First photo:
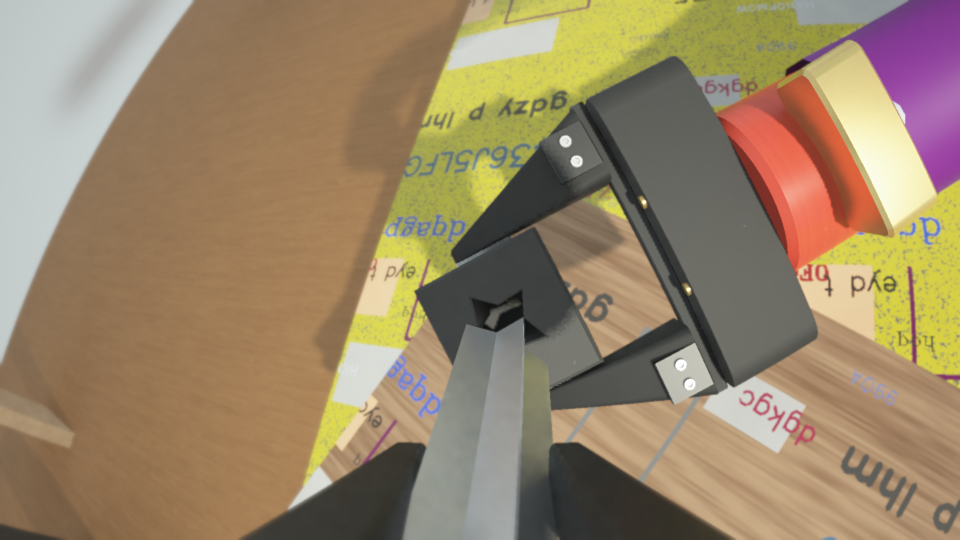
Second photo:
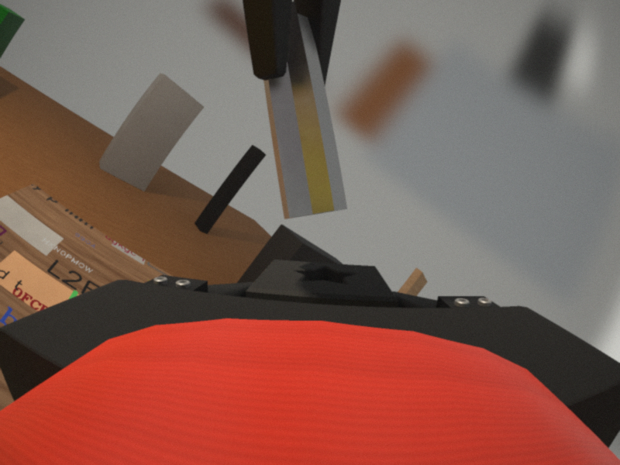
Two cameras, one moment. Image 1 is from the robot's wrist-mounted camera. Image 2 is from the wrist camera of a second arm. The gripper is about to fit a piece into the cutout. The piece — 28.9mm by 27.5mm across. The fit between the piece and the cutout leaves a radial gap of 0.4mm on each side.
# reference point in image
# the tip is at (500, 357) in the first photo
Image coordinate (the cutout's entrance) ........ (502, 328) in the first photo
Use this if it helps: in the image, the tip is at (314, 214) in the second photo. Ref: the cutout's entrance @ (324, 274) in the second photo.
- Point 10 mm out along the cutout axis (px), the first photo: (499, 332)
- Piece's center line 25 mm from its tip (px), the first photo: (495, 393)
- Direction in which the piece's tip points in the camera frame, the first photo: [0.09, -0.25, 0.97]
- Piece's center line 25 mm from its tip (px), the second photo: (305, 158)
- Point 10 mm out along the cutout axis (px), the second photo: (325, 252)
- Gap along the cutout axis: 26.2 mm
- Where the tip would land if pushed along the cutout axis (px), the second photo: (311, 272)
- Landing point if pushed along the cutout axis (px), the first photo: (507, 343)
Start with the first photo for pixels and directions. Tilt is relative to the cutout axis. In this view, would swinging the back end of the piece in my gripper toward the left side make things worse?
No
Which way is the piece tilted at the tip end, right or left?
Left
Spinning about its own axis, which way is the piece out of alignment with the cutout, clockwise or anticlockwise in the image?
It's out clockwise.
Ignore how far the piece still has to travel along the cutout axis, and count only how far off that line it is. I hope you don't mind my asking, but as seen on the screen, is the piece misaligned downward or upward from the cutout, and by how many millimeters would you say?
Downward, 5.4 mm
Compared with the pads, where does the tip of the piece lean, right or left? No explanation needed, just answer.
Right
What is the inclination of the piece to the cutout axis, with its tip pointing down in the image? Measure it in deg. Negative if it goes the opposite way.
-13
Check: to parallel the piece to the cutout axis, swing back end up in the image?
Yes
